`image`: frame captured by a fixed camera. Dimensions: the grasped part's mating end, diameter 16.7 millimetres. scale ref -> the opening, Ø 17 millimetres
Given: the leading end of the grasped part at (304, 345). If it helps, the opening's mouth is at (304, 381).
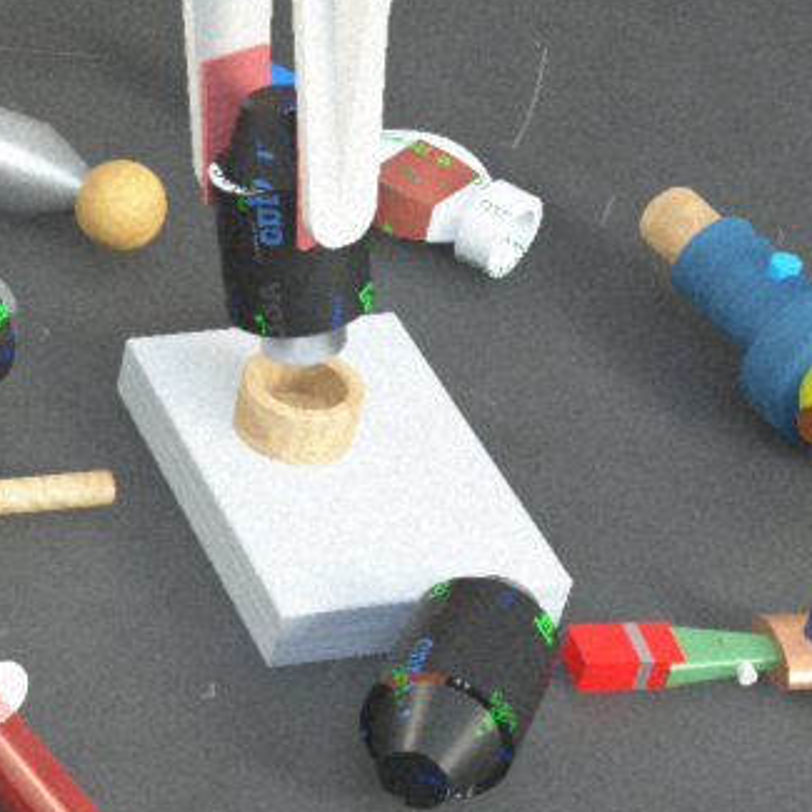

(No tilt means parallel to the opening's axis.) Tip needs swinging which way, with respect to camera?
Away from the camera.

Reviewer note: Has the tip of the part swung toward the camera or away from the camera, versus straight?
The tip has swung 5.5° toward the camera.

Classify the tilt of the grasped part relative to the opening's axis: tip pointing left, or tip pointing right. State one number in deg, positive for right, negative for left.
17.5

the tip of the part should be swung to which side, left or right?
left

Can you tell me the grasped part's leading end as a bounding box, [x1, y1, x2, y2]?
[262, 326, 346, 366]

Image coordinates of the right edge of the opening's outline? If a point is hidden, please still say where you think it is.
(347, 391)

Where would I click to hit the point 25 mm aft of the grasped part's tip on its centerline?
(291, 229)

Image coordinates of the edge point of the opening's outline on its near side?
(297, 406)

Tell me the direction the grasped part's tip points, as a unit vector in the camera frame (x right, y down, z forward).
[0.19, 0.83, 0.53]

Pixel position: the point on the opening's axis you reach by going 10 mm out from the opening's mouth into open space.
(314, 340)

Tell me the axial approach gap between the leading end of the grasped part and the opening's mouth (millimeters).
7

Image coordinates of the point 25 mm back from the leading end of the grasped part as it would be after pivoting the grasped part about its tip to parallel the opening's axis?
(330, 239)

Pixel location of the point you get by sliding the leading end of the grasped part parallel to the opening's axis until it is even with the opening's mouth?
(296, 375)

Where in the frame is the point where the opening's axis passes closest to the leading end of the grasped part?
(311, 351)
